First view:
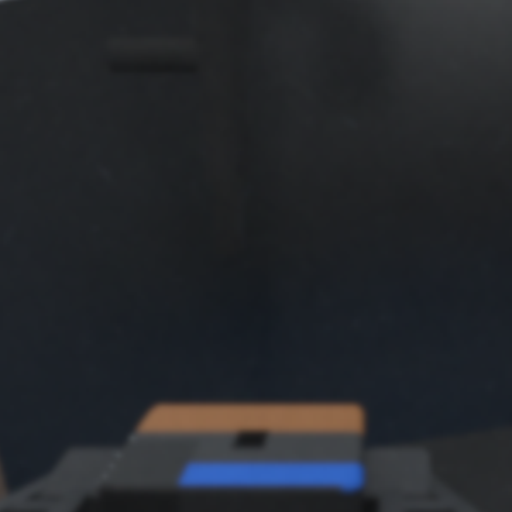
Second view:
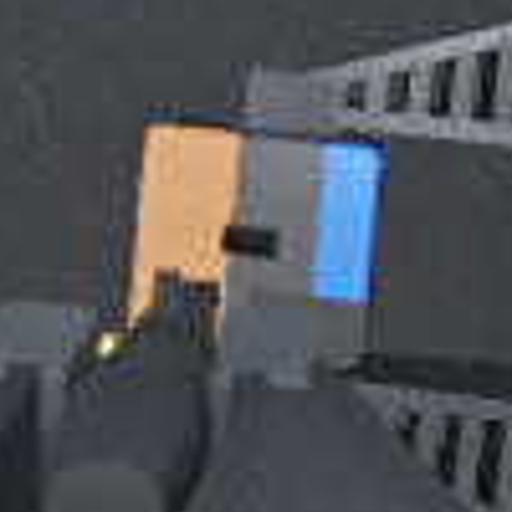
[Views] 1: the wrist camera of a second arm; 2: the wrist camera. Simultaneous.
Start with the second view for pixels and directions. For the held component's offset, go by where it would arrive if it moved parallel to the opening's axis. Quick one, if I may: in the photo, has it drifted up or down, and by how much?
Down, 2.2 mm

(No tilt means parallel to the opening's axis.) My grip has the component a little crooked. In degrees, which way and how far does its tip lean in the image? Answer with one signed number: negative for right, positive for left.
7°

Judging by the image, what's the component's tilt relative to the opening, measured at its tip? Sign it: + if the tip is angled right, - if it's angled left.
-7°

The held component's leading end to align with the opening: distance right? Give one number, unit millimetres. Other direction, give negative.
3.2

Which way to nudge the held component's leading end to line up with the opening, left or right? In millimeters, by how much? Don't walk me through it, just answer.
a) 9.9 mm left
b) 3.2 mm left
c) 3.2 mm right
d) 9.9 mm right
c

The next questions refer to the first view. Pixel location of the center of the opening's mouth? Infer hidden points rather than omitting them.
[250, 438]

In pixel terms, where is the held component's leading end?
[230, 248]

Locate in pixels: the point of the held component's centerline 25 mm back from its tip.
[223, 49]

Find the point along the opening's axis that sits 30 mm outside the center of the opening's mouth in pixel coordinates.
[245, 210]

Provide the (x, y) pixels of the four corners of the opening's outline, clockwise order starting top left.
[240, 429], [268, 429], [262, 448], [232, 448]

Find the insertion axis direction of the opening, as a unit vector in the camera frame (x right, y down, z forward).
[0.00, 0.98, 0.19]

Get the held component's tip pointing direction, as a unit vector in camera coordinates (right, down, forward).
[-0.01, 0.95, 0.31]

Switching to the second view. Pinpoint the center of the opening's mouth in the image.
[249, 241]

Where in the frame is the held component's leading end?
[192, 290]

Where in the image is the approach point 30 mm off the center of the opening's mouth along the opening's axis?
[211, 280]

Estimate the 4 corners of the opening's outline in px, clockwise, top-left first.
[224, 225], [277, 231], [274, 258], [221, 252]

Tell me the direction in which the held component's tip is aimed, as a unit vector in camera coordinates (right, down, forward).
[0.00, -0.06, 1.00]

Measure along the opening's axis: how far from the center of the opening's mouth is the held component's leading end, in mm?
24.8 mm

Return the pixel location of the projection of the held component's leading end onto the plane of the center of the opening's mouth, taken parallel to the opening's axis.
[226, 256]

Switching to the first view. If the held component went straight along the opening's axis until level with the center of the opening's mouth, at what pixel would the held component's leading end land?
[235, 431]

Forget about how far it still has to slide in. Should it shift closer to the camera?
Yes

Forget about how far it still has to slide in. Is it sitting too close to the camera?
No
